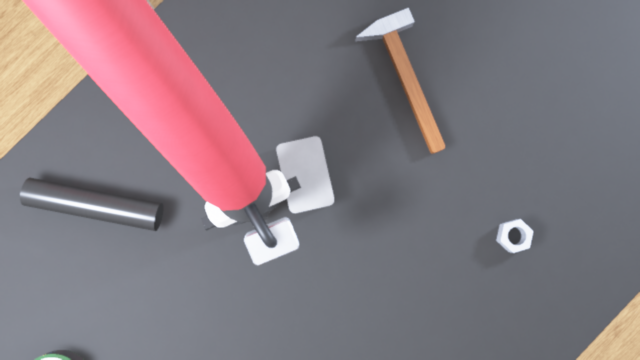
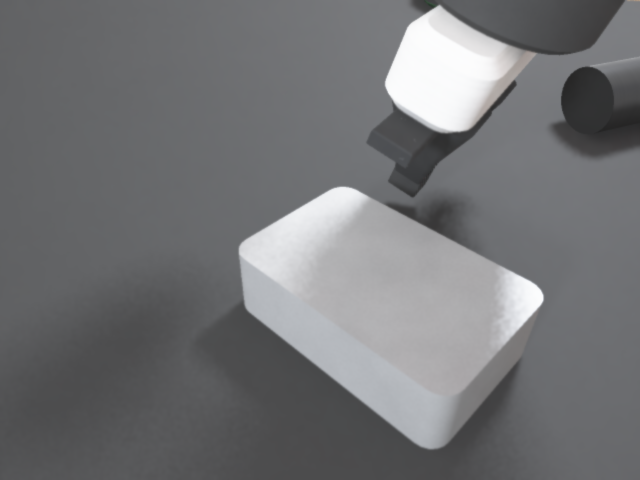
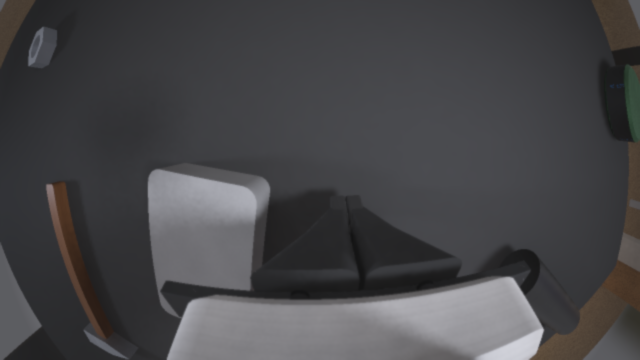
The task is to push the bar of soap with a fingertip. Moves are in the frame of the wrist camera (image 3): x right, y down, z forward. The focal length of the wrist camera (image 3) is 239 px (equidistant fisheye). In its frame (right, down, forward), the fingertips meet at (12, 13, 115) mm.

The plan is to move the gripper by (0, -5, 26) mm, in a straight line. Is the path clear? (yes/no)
no

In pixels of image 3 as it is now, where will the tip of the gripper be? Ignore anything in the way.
(340, 194)

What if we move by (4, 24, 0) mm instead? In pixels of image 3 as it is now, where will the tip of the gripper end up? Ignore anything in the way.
(351, 254)

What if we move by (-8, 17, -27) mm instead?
(329, 258)
